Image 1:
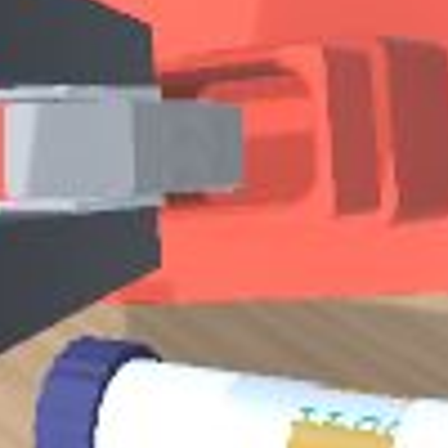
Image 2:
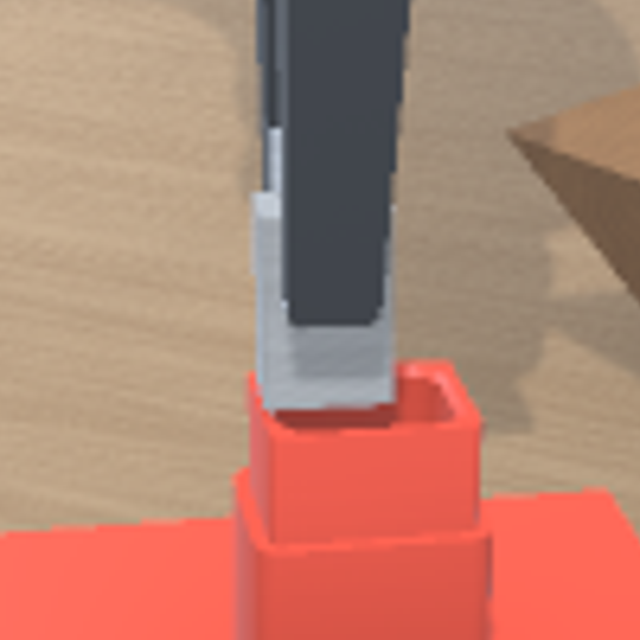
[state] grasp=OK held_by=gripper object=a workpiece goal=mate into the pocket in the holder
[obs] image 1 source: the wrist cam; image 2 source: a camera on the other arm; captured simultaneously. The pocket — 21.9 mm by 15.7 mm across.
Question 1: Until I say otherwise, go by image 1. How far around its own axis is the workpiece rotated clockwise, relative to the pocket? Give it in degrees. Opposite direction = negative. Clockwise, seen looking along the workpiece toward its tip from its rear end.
3
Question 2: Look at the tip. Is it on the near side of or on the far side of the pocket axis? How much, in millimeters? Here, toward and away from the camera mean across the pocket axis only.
far side, 4.8 mm
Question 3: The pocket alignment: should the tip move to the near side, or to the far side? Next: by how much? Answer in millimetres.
near side, 4.8 mm
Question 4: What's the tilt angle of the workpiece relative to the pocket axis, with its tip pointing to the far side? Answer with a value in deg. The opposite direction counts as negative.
-1
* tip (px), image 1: x=183, y=147
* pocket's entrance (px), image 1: x=224, y=140
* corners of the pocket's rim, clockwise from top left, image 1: x=139, y=83, x=305, y=64, x=315, y=201, x=148, y=213
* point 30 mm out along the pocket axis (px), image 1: x=92, y=144
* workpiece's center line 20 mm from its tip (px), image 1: x=91, y=148
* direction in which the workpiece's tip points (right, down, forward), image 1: [0.51, -0.04, 0.86]
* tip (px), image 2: x=325, y=391
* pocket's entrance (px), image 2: x=362, y=398
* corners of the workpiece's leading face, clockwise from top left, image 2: x=256, y=379, x=383, y=371, x=396, y=403, x=264, y=411
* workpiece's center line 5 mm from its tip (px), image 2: x=324, y=354
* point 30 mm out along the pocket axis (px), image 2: x=367, y=169
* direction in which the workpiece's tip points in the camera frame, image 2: [0.01, 0.92, 0.40]
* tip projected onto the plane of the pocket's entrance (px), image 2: x=325, y=402
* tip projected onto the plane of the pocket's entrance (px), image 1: x=188, y=147
